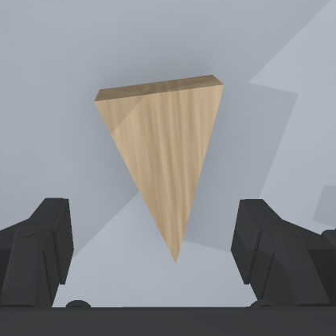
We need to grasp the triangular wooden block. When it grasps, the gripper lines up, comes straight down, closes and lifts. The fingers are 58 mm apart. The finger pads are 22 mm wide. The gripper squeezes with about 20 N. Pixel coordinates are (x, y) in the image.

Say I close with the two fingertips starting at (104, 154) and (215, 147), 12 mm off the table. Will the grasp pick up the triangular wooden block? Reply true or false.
true
